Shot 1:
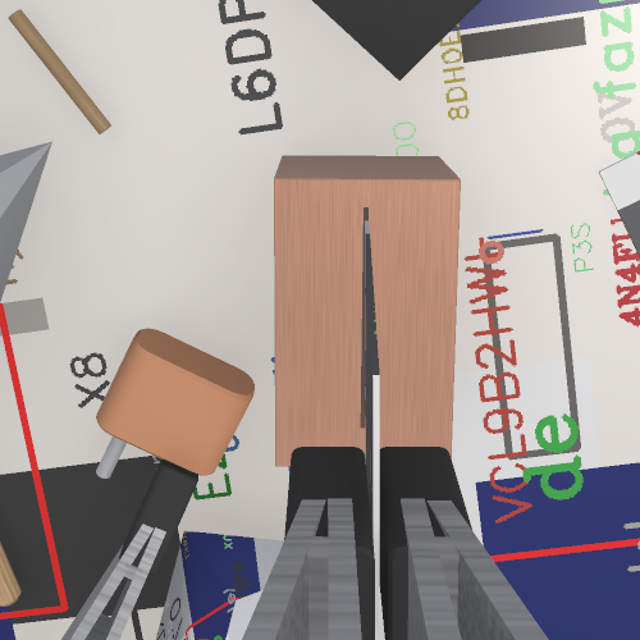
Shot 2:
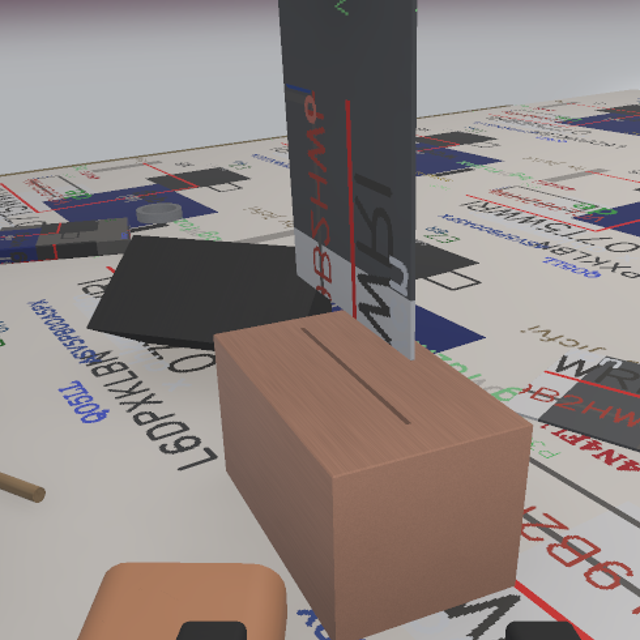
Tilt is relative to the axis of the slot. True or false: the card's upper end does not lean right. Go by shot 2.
true
